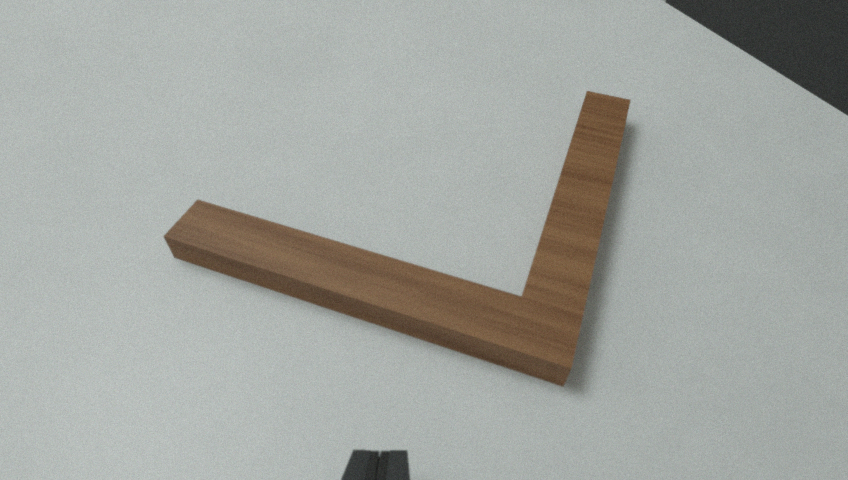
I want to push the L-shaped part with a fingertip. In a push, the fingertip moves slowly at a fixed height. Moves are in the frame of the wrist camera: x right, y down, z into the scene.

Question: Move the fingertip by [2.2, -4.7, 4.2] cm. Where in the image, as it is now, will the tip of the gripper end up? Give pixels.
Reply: [457, 280]

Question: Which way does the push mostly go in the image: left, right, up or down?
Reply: up

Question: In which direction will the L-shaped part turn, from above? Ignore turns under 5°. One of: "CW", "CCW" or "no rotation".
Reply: no rotation
